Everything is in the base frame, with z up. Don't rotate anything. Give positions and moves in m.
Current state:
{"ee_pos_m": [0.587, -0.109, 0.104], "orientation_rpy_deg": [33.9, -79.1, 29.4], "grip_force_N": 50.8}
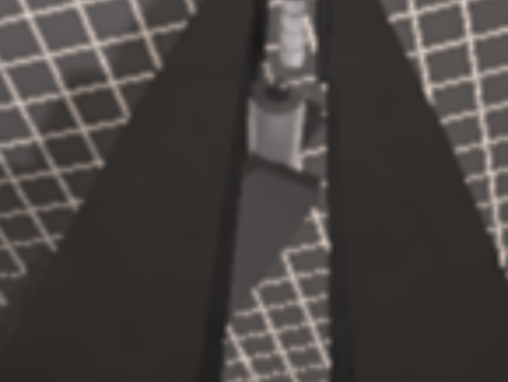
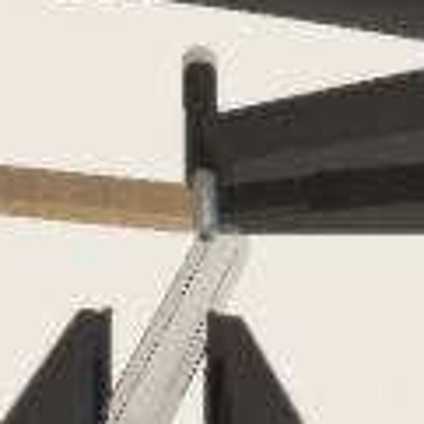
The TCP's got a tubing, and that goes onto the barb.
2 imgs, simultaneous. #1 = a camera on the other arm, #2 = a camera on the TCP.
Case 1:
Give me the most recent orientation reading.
[33.9, -79.1, 29.4]
